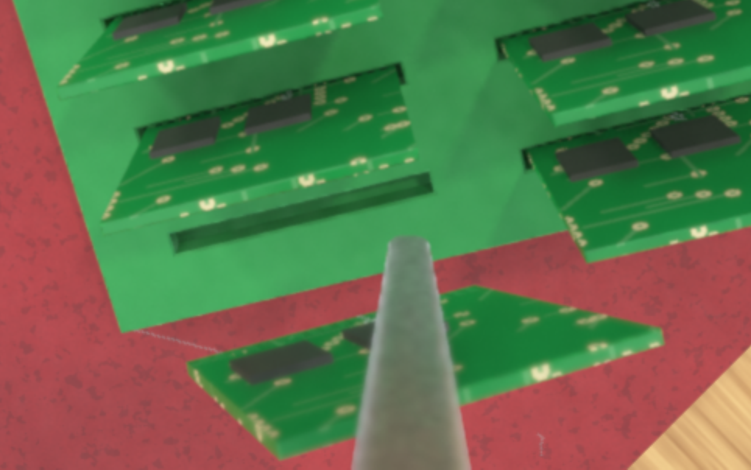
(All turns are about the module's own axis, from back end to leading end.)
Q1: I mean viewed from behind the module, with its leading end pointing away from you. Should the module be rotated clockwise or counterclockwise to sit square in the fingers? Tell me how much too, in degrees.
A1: clockwise, 4°
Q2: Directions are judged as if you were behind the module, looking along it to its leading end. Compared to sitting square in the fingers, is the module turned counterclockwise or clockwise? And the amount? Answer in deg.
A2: counterclockwise, 4°
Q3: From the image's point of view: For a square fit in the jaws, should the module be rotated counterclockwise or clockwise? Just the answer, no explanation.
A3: clockwise
